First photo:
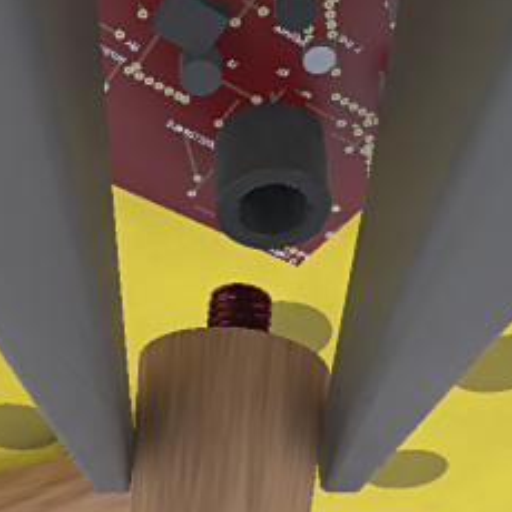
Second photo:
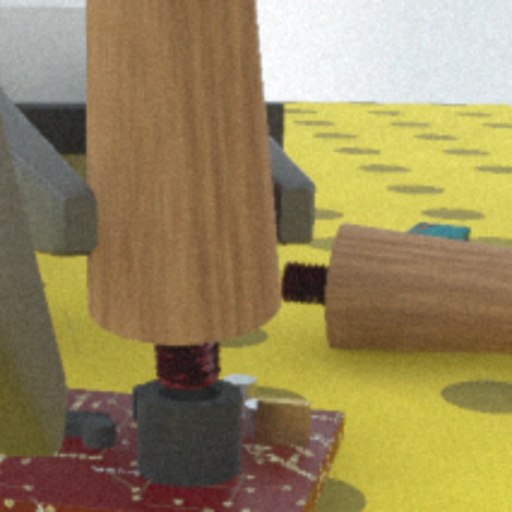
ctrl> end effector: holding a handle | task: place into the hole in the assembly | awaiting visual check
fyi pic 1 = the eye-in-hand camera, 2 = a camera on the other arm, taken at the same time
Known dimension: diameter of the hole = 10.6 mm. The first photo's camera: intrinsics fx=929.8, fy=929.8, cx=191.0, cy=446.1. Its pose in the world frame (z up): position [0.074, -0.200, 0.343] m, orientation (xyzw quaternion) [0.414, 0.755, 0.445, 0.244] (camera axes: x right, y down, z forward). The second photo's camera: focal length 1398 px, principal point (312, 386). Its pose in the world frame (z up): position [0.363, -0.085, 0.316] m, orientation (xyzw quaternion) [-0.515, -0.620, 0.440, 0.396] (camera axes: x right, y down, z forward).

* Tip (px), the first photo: (241, 297)
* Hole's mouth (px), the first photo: (272, 213)
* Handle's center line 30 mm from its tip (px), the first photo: (222, 483)
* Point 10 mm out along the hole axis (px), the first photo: (275, 266)
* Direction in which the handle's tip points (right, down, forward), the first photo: [0.11, -0.94, 0.33]
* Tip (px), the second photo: (188, 375)
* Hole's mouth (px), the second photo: (189, 390)
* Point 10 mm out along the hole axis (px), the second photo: (190, 330)
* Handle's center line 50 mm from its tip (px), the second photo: (173, 45)
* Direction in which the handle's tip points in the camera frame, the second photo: [0.00, 0.88, 0.48]
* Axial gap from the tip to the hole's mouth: 6.3 mm
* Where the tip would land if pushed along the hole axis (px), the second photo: (187, 415)
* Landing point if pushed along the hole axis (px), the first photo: (240, 265)

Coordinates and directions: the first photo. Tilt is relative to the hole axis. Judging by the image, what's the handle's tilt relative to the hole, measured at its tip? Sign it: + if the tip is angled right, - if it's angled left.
7°

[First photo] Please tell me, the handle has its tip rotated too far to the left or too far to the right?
Too far to the right.

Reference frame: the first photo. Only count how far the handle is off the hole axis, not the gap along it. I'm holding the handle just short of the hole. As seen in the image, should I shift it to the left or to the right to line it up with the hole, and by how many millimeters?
To the right, 5.3 mm

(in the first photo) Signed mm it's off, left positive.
5.3 mm

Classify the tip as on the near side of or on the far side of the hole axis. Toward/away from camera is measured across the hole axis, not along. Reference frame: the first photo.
Far side

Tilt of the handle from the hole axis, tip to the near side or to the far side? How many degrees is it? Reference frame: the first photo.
Near side, 9 deg

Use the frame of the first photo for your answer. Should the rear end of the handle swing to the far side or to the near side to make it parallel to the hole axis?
Near side
